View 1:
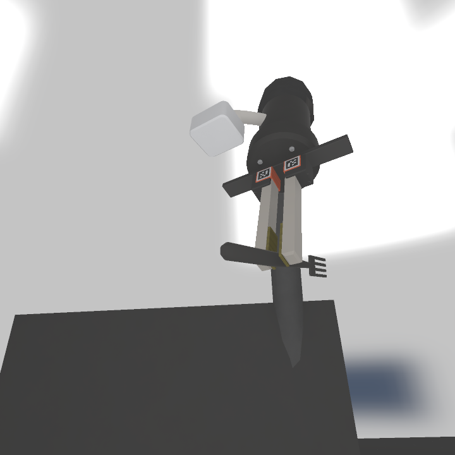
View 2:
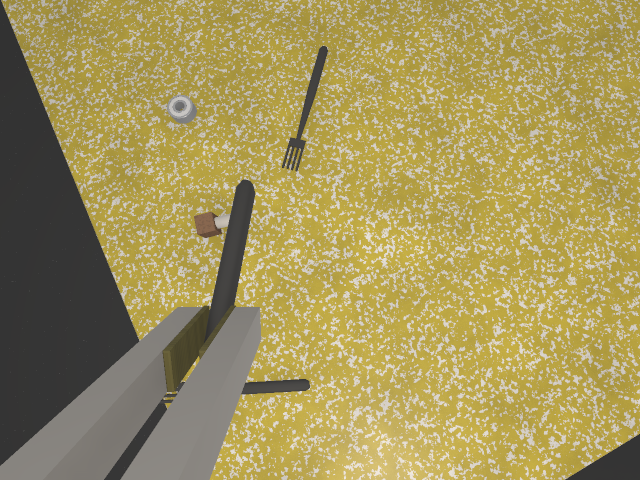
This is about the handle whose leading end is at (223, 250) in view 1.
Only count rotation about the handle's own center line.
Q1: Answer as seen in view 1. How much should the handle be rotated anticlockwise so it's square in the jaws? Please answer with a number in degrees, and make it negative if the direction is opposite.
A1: 9
